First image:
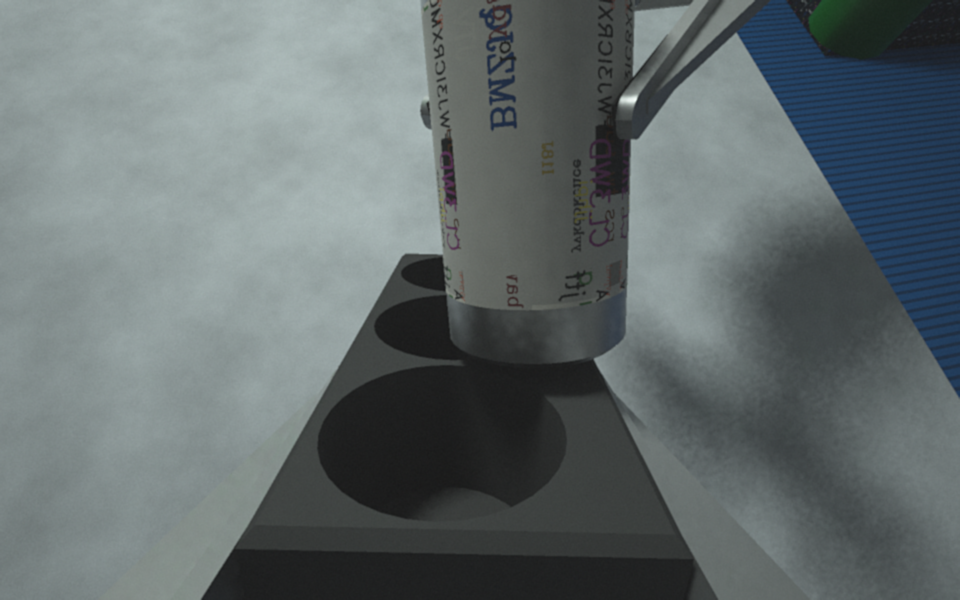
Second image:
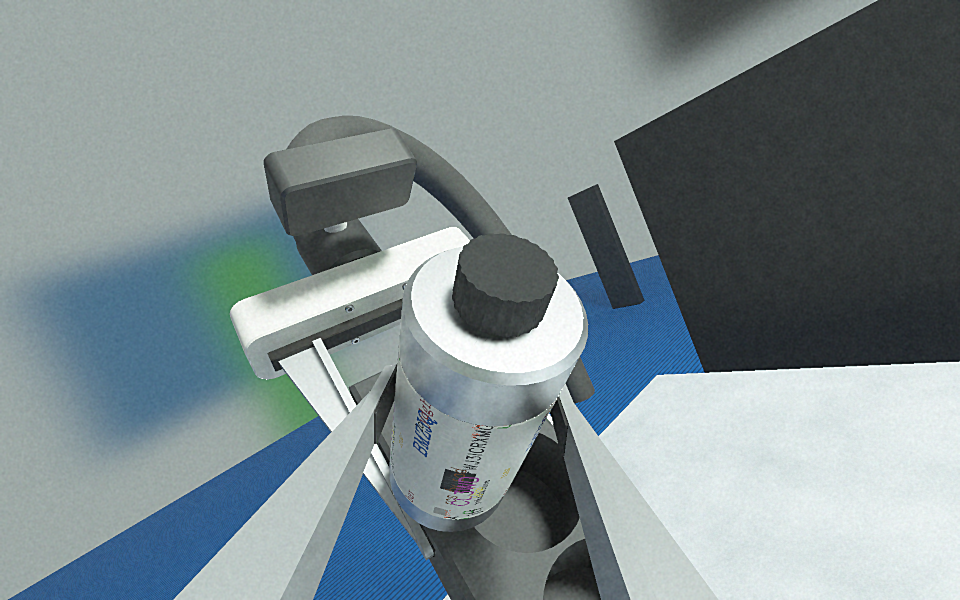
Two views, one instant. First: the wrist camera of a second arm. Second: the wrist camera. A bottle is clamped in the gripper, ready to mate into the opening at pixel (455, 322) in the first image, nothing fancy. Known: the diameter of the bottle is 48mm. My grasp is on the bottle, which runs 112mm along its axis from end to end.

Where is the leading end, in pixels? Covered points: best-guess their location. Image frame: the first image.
(535, 334)
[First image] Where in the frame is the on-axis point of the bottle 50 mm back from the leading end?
(529, 147)
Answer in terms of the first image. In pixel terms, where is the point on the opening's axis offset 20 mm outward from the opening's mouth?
(456, 262)
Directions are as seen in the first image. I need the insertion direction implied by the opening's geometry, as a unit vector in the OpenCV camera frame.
[-0.03, 0.93, 0.36]
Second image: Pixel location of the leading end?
(448, 470)
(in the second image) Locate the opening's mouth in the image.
(521, 484)
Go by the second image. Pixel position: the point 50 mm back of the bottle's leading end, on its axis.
(467, 405)
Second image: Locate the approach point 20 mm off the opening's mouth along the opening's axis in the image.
(527, 462)
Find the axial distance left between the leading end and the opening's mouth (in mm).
5 mm
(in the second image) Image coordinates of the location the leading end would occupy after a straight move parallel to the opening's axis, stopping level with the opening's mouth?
(448, 476)
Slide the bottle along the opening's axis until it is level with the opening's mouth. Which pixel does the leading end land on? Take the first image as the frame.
(534, 351)
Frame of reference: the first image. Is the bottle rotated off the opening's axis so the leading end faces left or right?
Right
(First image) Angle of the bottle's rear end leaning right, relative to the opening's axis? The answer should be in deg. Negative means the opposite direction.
-6
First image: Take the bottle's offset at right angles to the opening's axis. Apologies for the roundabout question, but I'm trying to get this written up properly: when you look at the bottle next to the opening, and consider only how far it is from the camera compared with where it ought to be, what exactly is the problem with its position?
It's too close to the camera
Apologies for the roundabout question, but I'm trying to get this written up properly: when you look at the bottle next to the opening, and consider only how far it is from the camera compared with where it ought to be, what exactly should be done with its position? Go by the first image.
Move it farther from the camera
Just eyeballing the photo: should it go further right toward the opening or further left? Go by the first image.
It should go further left.
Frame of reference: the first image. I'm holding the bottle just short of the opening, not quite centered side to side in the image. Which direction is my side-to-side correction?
Leftward.
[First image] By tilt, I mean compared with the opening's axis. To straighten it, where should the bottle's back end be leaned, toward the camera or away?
It should be leaned toward the camera.
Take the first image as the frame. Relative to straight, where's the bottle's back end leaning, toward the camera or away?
It's leaning away from the camera.
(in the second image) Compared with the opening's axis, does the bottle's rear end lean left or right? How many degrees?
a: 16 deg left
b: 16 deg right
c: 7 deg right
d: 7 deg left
c
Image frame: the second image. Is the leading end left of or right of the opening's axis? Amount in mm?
Left, 30 mm
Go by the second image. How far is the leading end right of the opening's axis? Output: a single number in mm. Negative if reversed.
-30
